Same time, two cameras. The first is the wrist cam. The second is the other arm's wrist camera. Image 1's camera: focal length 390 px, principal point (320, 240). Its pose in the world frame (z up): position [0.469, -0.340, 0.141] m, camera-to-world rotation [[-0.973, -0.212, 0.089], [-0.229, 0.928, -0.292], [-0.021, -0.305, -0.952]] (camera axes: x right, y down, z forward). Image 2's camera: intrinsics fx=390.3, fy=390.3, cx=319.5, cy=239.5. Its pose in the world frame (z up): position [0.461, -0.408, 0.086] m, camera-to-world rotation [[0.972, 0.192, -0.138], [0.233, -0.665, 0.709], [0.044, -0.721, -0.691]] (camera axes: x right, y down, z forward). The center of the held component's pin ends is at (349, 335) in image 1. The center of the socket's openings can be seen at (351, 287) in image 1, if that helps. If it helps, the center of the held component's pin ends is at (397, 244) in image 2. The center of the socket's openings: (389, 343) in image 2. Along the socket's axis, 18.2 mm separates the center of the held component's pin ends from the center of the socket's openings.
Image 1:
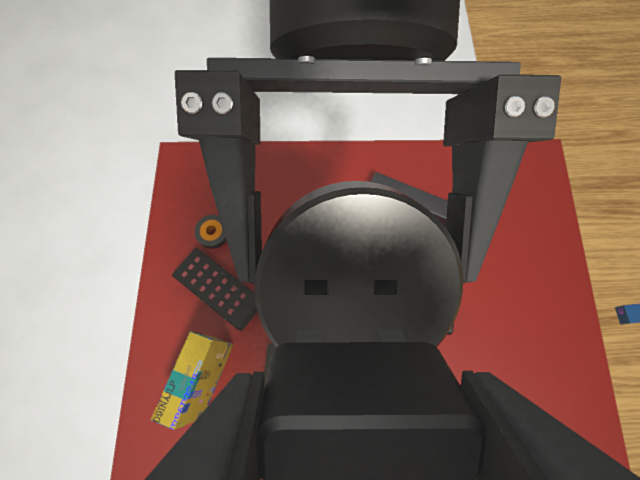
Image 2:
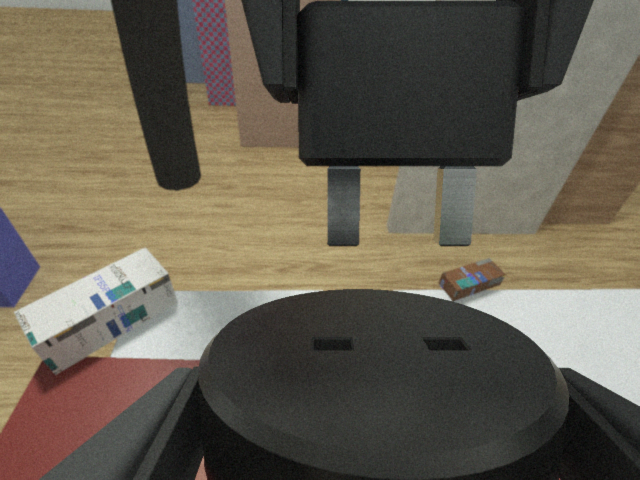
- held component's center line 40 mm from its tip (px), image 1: (370, 447)
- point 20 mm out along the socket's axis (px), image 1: (358, 316)
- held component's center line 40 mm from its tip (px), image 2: (405, 29)
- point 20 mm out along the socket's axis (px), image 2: (392, 242)
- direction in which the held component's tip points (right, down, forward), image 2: [0.00, 0.98, 0.20]
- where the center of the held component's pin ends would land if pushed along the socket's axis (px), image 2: (393, 329)
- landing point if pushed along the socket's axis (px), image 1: (343, 307)
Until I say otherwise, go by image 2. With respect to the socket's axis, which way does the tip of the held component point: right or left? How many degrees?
0°
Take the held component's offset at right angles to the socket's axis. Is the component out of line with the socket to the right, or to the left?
right
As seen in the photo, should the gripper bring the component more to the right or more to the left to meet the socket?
It should bring it more to the left.
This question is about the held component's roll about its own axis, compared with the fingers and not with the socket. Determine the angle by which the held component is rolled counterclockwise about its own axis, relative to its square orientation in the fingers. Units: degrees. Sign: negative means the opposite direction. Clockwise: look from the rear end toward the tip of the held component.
0
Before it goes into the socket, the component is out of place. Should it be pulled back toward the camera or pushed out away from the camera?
Pulled back
